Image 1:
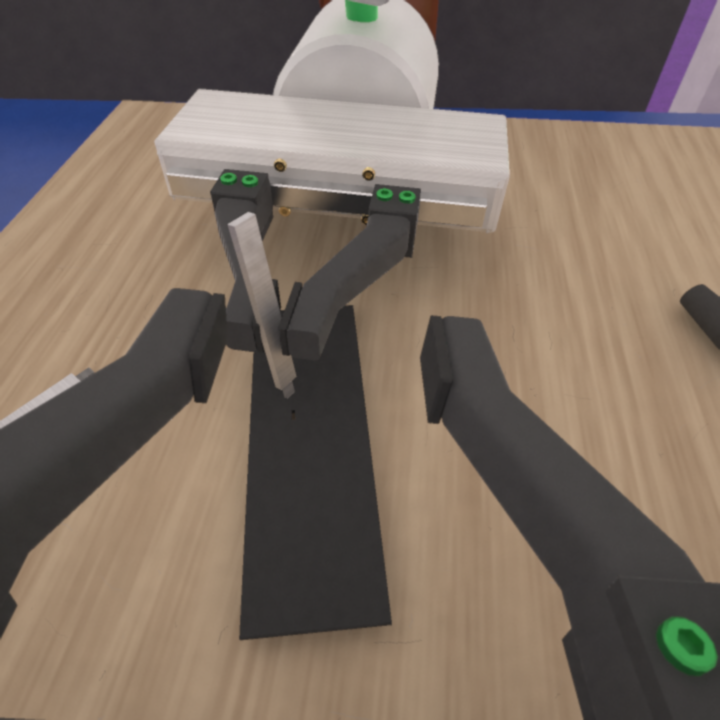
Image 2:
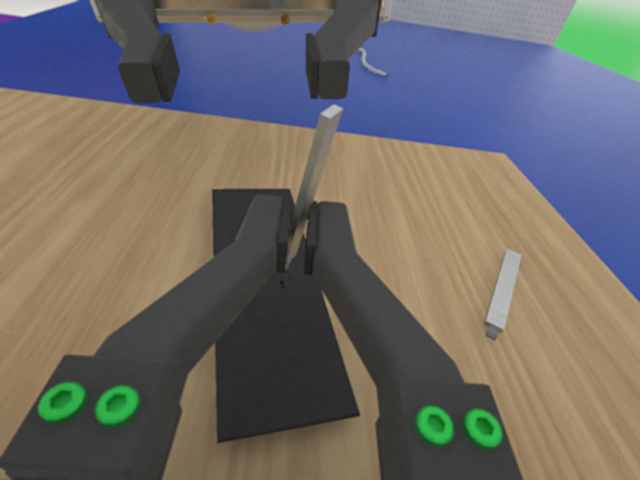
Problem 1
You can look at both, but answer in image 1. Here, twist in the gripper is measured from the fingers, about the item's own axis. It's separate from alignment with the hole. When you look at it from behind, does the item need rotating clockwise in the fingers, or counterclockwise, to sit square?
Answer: counterclockwise
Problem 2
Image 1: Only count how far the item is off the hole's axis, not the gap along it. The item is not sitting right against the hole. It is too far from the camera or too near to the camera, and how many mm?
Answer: Too far from the camera, by 1.3 mm.
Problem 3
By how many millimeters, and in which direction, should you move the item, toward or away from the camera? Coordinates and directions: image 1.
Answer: 1.3 mm toward the camera
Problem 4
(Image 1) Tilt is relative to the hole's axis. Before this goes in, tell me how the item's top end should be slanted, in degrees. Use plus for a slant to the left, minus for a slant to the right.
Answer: -3°
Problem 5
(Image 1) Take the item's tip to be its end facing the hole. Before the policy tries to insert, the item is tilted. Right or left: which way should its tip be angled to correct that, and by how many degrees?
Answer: Left, 3 degrees
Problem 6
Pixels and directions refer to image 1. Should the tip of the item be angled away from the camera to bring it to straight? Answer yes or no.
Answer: yes
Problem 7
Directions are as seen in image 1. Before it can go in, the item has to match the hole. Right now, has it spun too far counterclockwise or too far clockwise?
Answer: clockwise
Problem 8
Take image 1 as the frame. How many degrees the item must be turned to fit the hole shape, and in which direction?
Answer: 42° counterclockwise
